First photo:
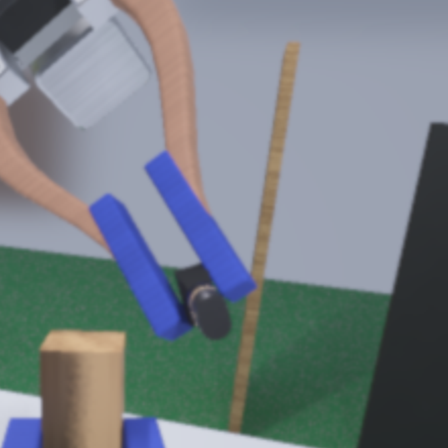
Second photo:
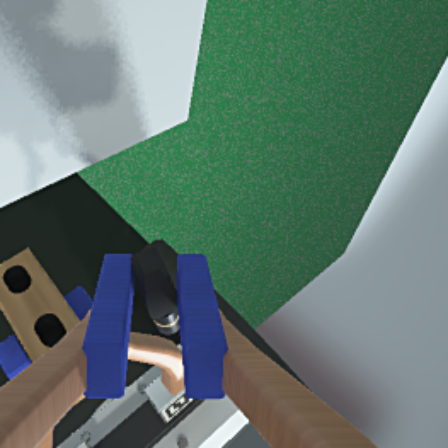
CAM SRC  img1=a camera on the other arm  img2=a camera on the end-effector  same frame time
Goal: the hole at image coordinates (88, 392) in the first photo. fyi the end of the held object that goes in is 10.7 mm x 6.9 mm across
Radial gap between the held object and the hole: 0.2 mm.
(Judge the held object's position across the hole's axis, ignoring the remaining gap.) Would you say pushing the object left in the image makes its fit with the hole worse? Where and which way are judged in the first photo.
No

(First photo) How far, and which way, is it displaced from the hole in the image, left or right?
27.5 mm right

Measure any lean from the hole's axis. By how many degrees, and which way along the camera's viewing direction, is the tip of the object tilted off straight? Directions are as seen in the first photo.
4° away from the camera

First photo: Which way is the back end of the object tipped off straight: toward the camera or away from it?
The back end is tipped toward the camera.

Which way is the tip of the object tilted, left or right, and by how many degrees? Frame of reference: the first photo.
Right, 7 degrees

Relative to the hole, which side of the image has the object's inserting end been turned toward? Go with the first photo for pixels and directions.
Right

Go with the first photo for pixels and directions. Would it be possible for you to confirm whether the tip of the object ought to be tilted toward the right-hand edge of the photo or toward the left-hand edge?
It ought to be tilted toward the left-hand edge.

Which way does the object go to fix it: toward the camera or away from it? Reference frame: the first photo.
Away from the camera, 17.3 mm.

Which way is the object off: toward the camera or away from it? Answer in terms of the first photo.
Toward the camera, 17.3 mm.
